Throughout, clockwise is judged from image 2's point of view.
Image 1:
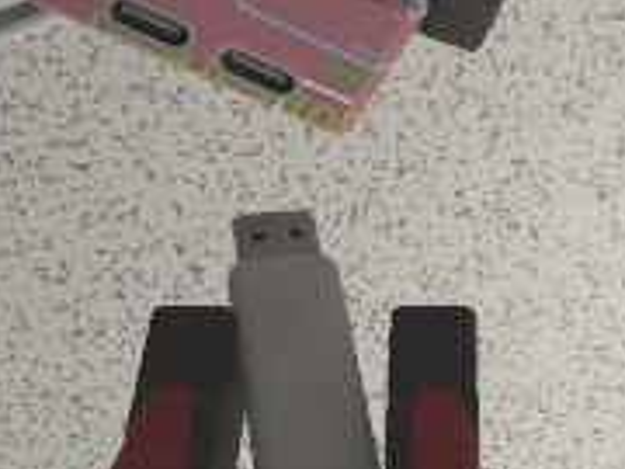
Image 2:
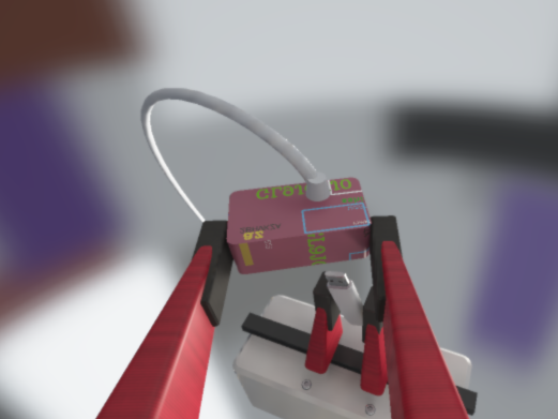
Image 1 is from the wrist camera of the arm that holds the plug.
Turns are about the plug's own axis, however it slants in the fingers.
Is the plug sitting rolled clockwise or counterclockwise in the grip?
Counterclockwise

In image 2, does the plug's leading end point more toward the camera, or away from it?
Toward
